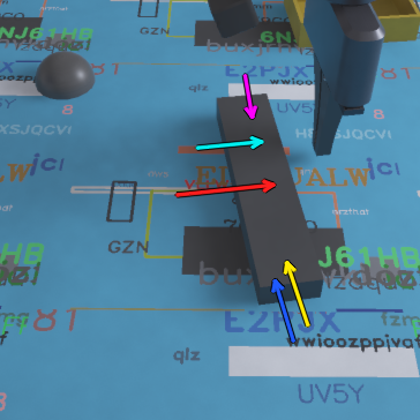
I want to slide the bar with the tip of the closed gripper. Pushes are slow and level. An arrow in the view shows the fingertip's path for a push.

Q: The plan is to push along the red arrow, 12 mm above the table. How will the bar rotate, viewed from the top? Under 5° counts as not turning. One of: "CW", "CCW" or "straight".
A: straight

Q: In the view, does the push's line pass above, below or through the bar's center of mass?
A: Through it

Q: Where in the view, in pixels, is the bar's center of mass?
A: [263, 187]

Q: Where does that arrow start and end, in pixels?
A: From [177, 194] to [273, 184]
